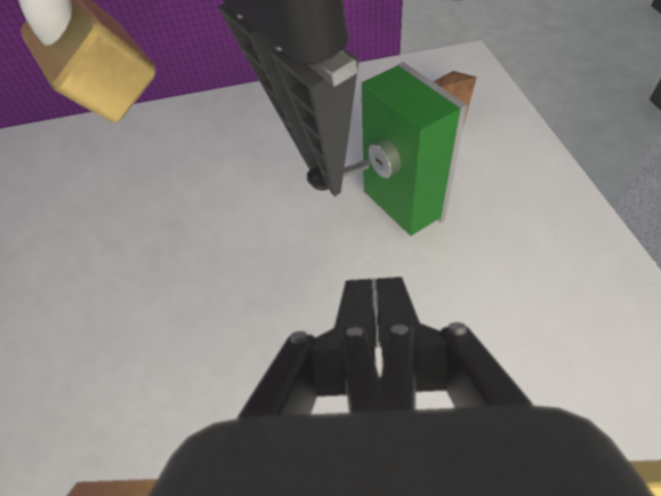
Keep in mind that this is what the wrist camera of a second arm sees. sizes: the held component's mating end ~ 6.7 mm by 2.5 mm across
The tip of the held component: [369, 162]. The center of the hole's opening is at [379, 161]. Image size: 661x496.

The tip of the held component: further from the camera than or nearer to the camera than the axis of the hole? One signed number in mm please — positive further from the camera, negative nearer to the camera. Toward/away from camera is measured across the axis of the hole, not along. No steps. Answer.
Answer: 4

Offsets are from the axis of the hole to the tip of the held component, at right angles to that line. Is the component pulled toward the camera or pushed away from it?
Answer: pushed

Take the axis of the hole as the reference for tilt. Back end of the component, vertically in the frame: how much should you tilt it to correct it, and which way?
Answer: 8°, down

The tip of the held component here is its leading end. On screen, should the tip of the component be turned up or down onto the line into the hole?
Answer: up

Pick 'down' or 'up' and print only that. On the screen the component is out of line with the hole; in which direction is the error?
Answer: up

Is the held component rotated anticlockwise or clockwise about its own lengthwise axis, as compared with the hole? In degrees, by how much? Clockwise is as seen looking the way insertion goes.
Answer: Can't tell exactly from this view: probably between 37 degrees clockwise and 15 degrees anticlockwise. I'd look again from closer, or from another side.

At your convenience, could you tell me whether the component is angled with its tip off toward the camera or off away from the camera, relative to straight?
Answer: Away

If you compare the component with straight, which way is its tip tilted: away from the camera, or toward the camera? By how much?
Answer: Away from the camera, 9 degrees
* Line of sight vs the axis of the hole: 63 degrees
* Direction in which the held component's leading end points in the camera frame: [0.81, -0.37, 0.46]
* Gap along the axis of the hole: 5 mm
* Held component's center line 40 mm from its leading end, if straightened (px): [318, 189]
